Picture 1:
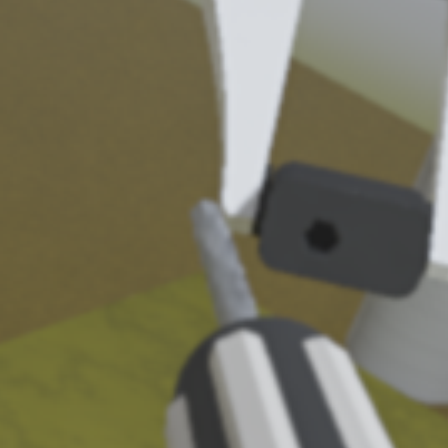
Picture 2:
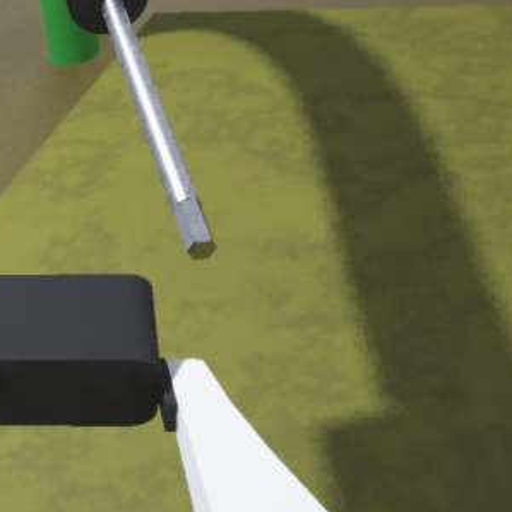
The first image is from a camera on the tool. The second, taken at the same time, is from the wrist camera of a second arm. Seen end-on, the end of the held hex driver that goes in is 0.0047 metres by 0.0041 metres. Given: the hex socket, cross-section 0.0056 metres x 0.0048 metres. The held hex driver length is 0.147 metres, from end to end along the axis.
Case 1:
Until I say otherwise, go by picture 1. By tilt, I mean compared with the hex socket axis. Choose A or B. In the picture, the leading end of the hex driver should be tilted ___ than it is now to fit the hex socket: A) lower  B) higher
A
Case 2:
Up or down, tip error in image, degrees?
Up 2°
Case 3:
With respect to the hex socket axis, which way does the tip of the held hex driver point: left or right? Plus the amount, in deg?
Left, 7 deg
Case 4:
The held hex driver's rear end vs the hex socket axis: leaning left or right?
Right
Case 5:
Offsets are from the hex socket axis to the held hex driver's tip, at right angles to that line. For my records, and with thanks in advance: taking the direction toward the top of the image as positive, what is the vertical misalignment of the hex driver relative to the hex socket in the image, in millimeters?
+5.6 mm
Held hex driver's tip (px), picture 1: (205, 215)
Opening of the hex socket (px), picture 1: (320, 238)
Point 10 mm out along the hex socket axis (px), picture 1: (320, 253)
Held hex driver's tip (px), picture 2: (202, 250)
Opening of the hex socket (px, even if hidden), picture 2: (88, 311)
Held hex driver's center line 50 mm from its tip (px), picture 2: (138, 76)
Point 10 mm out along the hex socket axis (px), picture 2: (86, 265)
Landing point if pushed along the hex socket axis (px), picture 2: (210, 302)
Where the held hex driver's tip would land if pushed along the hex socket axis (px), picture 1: (210, 200)
